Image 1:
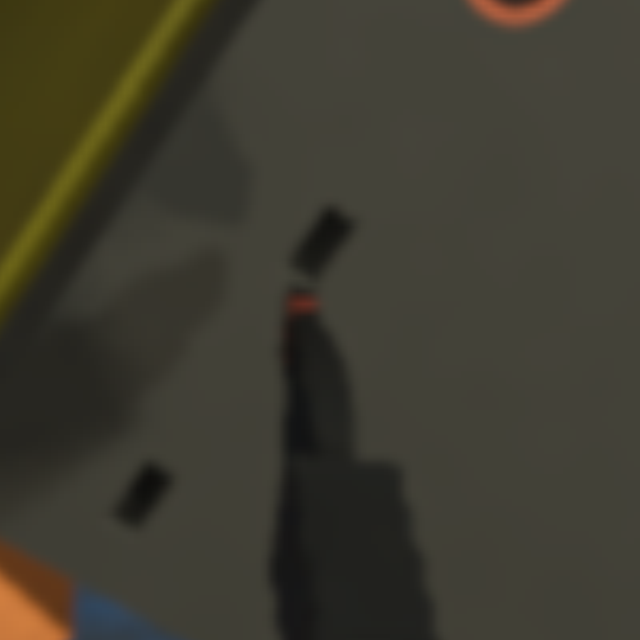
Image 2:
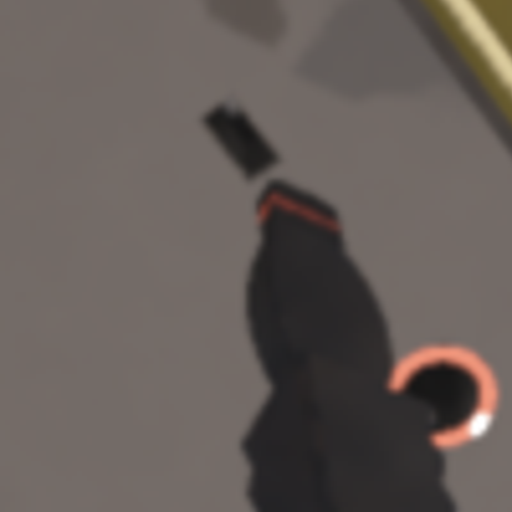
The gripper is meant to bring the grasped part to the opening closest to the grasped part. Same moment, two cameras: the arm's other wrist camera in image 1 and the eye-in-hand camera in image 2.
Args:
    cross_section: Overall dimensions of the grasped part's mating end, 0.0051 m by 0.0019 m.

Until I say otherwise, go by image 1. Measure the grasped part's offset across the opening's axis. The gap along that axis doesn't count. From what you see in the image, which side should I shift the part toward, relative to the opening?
The right
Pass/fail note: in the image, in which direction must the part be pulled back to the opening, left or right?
Right
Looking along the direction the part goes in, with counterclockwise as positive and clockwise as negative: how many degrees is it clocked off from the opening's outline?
27°
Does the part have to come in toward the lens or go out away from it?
out
